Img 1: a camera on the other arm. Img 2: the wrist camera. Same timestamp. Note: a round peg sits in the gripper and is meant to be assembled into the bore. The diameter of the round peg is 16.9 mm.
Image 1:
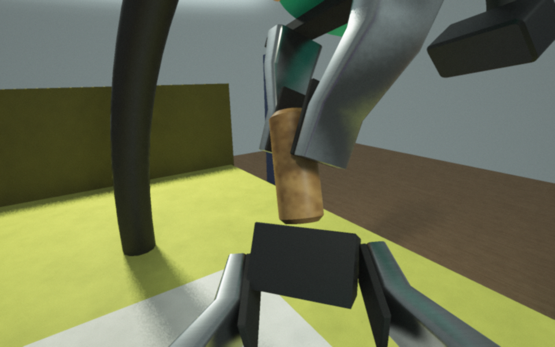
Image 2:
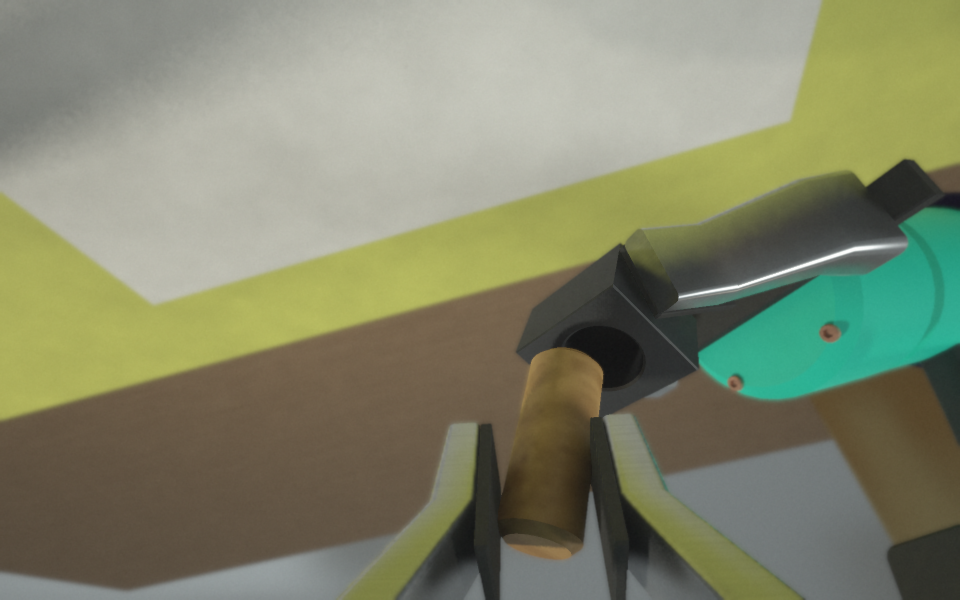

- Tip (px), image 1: (301, 222)
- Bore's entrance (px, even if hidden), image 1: (313, 230)
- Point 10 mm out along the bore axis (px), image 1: (316, 202)
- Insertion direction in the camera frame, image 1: [-0.13, 0.97, -0.21]
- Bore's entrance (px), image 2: (601, 359)
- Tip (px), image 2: (567, 364)
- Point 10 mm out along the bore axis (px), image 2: (597, 387)
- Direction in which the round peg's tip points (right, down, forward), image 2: [0.24, -0.74, 0.62]
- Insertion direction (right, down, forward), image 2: [0.29, -0.53, 0.79]
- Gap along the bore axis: 2.9 mm
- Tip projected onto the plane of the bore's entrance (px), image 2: (569, 356)
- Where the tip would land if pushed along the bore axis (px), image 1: (301, 229)
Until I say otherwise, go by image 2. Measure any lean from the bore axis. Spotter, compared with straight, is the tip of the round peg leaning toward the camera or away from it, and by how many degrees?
Toward the camera, 15°
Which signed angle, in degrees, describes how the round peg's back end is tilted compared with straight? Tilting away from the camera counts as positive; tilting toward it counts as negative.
+15°
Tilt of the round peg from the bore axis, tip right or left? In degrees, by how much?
3 degrees left
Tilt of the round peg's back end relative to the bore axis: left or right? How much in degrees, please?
3 degrees right
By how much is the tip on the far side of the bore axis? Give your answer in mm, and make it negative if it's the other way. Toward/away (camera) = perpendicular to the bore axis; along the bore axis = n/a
1.2
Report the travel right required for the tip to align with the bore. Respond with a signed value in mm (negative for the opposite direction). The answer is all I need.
7.5
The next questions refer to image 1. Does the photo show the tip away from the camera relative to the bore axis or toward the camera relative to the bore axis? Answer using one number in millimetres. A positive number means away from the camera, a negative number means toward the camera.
6.3
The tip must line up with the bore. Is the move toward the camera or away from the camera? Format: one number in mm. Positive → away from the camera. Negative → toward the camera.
-6.3
